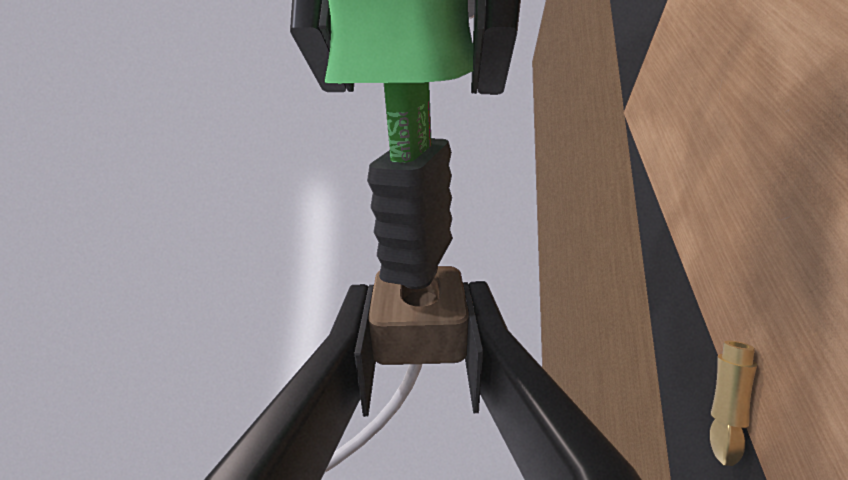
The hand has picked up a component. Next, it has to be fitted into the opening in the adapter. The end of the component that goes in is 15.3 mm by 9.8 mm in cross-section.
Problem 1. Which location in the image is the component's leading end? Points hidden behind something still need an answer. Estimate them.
(420, 275)

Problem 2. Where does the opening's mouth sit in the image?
(420, 288)

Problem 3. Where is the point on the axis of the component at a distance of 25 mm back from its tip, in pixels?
(415, 203)

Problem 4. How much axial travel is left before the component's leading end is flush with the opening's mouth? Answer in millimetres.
3.5 mm

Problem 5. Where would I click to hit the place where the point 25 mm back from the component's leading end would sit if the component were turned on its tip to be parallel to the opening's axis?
(417, 203)

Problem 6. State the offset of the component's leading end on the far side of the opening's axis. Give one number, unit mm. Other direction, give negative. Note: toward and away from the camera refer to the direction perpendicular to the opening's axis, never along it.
+1.9

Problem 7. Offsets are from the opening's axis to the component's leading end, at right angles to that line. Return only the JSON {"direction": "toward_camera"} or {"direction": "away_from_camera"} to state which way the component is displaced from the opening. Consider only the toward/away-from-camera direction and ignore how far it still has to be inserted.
{"direction": "away_from_camera"}

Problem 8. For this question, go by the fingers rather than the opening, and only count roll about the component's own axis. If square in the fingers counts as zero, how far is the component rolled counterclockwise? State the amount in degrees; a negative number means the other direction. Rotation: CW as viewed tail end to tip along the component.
-14

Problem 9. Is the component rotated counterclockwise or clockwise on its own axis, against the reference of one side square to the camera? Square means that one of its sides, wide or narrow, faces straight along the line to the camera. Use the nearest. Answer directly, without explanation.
Clockwise

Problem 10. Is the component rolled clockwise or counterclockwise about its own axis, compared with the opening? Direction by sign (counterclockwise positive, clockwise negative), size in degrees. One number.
-20

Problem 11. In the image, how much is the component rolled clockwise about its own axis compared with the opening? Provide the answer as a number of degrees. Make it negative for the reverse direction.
+20

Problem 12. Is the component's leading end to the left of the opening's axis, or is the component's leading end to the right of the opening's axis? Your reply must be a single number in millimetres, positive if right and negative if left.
0.0
